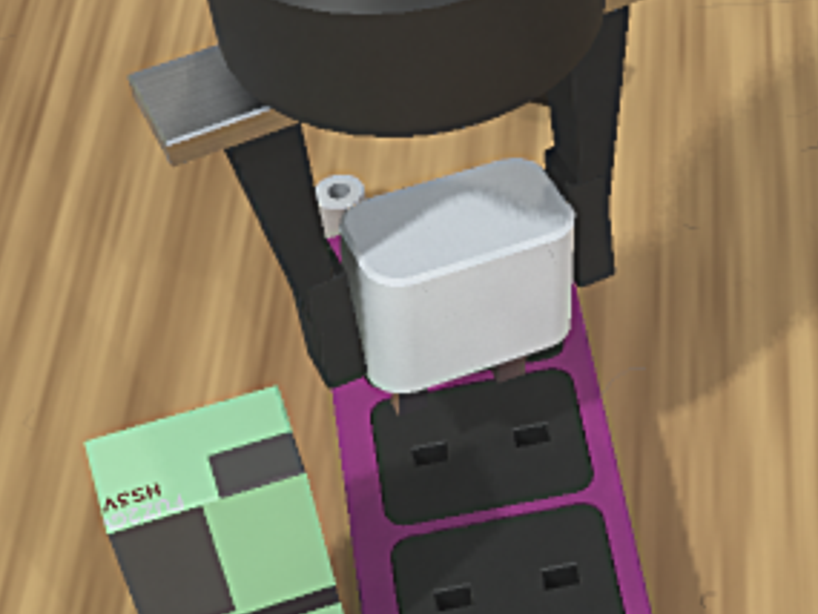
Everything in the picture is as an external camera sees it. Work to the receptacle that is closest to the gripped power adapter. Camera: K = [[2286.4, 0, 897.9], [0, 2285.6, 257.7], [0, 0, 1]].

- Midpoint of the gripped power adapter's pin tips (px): [459, 389]
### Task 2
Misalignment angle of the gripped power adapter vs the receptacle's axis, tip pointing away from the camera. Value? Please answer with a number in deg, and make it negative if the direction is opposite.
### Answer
-1
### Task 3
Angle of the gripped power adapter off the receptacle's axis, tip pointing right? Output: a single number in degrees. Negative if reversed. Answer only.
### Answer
-6
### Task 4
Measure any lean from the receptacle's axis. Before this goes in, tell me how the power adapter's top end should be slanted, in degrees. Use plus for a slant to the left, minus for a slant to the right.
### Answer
+6°
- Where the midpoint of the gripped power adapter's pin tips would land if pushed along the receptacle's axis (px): [469, 445]
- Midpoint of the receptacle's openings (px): [481, 444]
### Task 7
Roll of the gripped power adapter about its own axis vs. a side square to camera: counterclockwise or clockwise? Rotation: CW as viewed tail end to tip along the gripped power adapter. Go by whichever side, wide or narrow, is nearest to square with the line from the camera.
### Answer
Counterclockwise
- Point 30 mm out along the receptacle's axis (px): [465, 354]
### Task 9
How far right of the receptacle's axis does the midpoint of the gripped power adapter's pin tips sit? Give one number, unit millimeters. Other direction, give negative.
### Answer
-2.5
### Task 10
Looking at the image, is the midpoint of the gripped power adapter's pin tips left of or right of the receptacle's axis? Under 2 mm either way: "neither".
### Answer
Left
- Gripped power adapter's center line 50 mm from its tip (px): [458, 219]
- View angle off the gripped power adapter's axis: 41 degrees
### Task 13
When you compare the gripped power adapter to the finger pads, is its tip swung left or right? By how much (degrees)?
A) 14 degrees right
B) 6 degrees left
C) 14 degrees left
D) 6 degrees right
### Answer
B
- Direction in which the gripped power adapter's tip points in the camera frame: [-0.13, 0.70, 0.70]
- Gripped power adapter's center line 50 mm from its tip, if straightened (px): [430, 225]
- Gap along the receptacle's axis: 19.0 mm
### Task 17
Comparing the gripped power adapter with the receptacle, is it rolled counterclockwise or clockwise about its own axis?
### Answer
Counterclockwise
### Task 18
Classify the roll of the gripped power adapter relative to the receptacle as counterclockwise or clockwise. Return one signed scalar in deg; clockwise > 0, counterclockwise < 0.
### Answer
-16
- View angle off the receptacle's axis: 39 degrees
